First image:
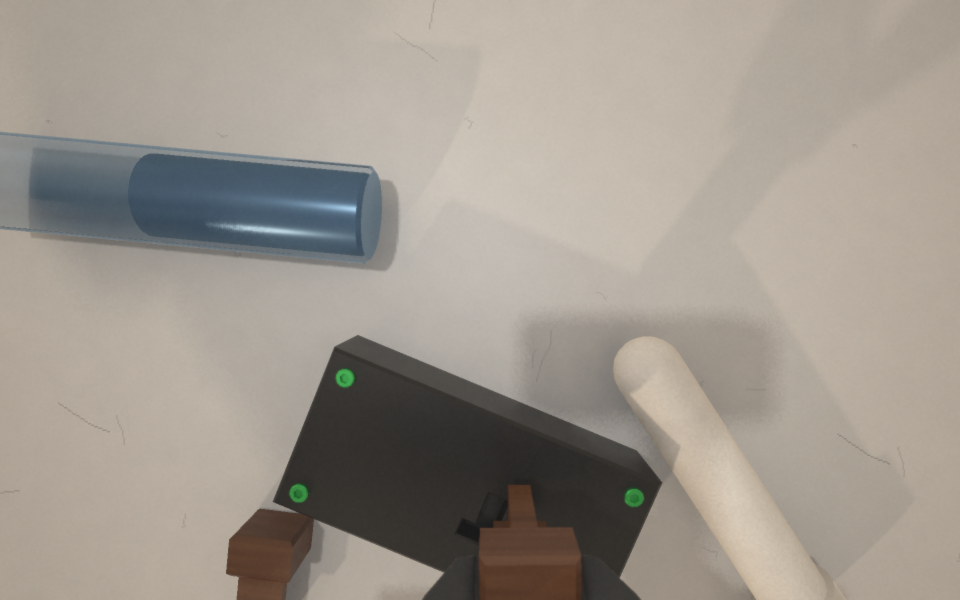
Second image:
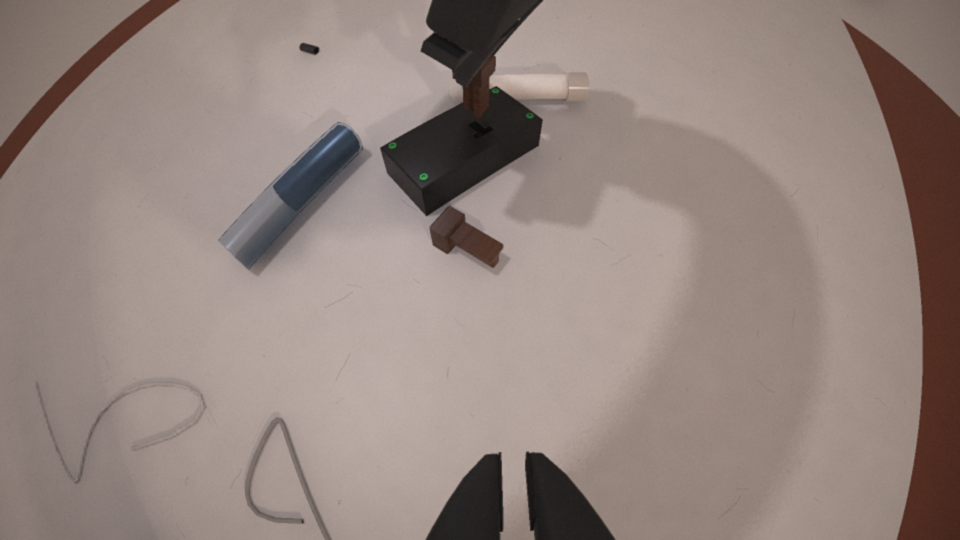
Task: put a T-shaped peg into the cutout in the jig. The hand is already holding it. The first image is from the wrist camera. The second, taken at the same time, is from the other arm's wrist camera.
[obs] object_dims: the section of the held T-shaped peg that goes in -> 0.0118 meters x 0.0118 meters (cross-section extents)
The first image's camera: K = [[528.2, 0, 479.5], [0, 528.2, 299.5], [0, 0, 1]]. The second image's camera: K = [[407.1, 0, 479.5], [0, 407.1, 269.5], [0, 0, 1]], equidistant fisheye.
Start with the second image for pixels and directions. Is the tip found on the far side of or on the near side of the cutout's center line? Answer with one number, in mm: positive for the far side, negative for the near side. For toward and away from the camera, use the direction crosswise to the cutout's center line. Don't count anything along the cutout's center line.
8.7

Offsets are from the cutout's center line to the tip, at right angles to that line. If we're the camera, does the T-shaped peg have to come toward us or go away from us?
toward us

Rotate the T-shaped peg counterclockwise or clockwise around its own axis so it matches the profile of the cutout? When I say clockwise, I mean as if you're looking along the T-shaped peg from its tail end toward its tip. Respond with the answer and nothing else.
clockwise

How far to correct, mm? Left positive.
-1.9 mm
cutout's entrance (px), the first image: [489, 521]
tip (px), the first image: [519, 509]
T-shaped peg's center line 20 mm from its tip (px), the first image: [524, 557]
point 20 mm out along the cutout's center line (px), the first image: [489, 568]
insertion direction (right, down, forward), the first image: [0.02, -0.06, 1.00]
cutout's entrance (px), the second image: [478, 127]
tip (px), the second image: [474, 109]
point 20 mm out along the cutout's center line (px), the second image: [478, 100]
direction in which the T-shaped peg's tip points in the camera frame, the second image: [0.00, 0.45, 0.89]
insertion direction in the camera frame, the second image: [0.00, 0.45, 0.89]
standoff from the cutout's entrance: 6.1 mm
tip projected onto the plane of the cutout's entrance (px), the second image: [475, 117]
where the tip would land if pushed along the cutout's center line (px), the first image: [517, 497]
